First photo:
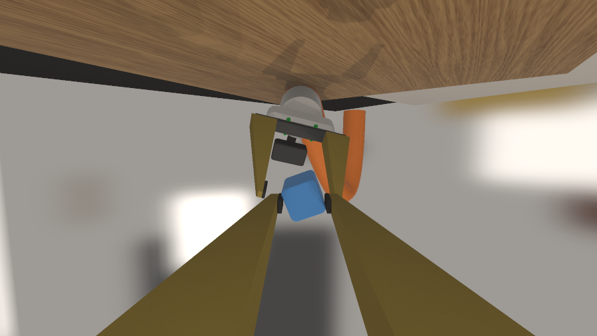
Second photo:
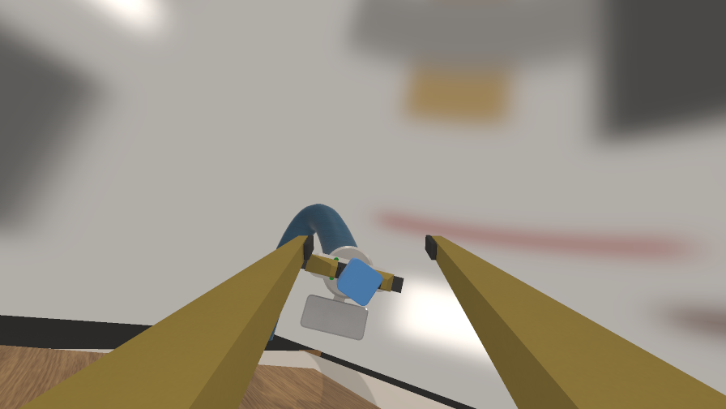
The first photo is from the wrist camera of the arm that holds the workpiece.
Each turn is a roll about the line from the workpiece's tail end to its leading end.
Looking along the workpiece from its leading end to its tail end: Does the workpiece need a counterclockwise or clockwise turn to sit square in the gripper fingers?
Counterclockwise
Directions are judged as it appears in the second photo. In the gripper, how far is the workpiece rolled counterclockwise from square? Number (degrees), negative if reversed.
-21
